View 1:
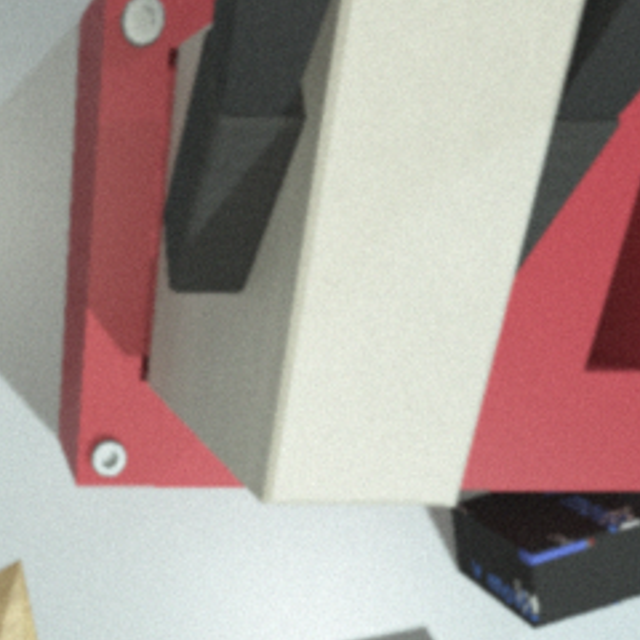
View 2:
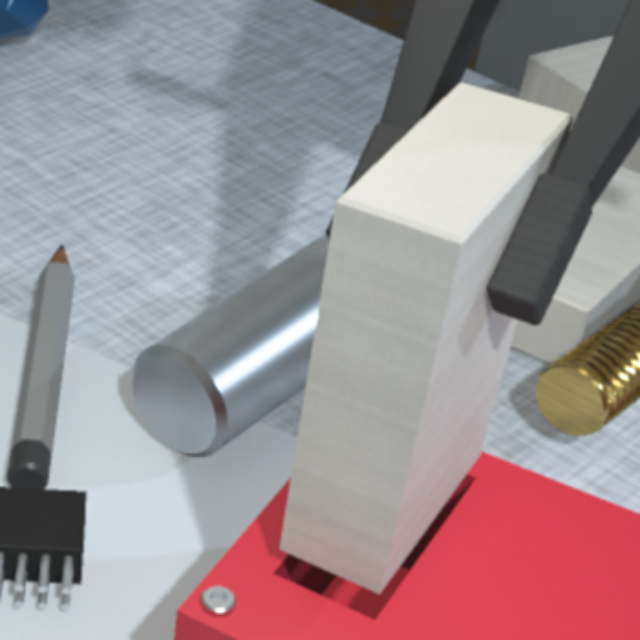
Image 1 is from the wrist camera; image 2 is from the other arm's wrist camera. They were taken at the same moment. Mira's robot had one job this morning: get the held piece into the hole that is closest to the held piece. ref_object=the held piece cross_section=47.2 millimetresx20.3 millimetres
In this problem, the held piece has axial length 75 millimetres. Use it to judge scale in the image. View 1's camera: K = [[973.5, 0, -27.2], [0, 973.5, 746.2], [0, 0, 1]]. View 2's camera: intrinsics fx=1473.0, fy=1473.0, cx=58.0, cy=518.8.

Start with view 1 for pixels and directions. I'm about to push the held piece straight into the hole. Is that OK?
Yes. It's lined up and straight, so push it straight in.
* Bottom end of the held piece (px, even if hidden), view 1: (225, 228)
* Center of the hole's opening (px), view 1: (217, 227)
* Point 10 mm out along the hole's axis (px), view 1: (231, 229)
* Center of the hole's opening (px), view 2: (378, 523)
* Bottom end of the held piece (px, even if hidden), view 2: (383, 502)
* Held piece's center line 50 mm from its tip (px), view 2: (431, 284)
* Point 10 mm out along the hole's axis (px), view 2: (386, 485)
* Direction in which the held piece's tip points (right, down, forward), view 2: [-0.01, 0.73, 0.68]
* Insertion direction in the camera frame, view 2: [-0.02, 0.73, 0.68]
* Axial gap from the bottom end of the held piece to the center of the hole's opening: 5.5 mm
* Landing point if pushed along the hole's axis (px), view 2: (378, 523)
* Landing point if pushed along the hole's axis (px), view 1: (217, 227)
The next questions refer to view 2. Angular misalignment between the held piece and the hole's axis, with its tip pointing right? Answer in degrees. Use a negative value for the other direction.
0
